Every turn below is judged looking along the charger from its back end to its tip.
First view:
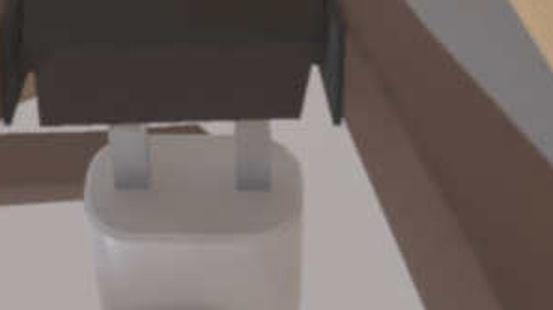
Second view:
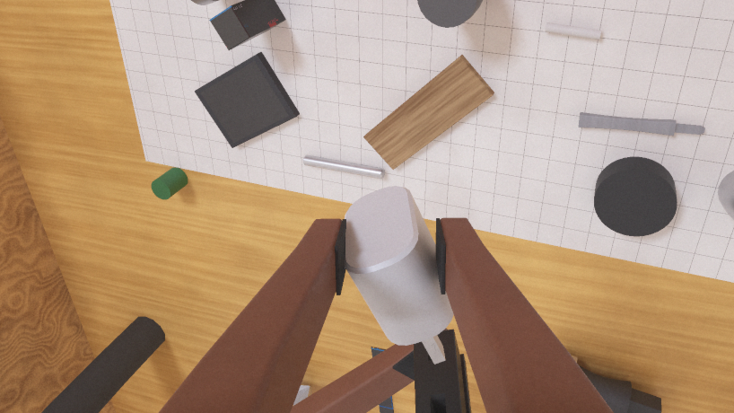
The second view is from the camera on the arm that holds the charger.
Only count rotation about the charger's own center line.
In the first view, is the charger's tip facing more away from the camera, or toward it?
Toward
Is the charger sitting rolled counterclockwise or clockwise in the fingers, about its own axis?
Counterclockwise
